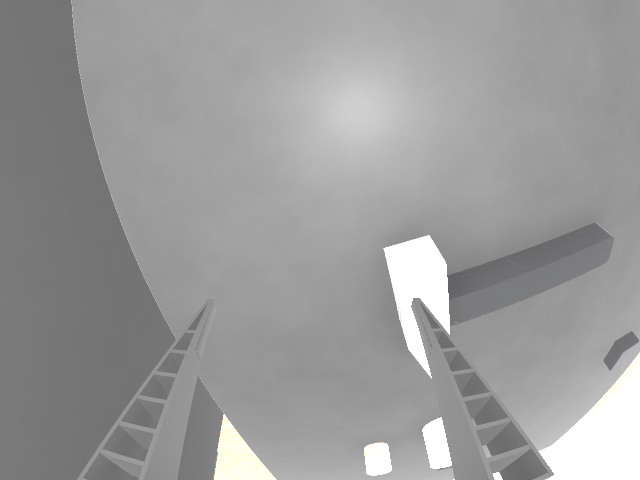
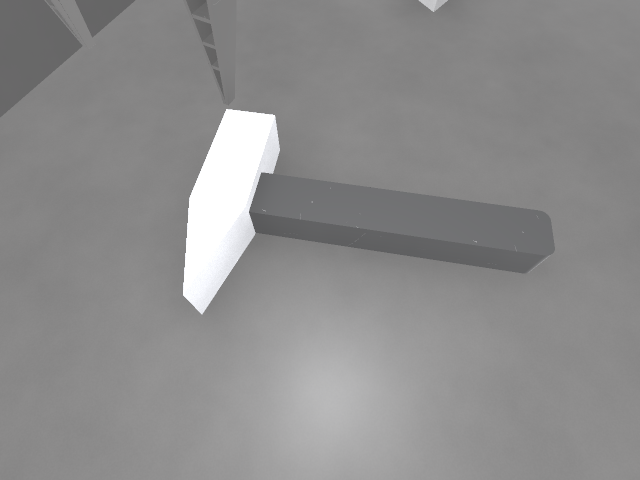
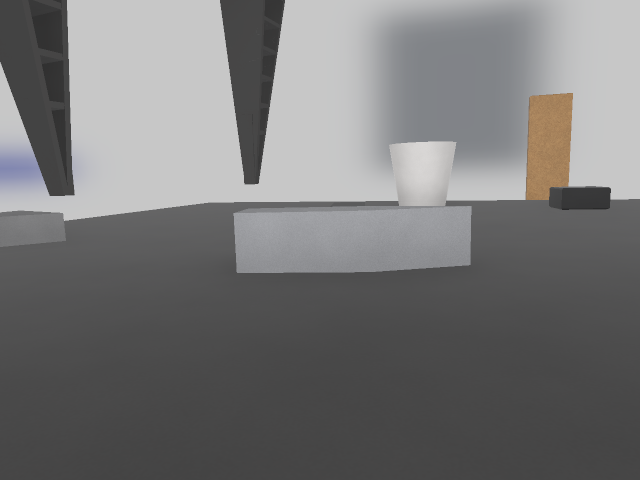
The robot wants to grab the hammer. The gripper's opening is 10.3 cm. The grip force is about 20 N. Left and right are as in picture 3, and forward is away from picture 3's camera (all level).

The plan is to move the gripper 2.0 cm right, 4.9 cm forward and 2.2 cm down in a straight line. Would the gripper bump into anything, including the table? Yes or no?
No
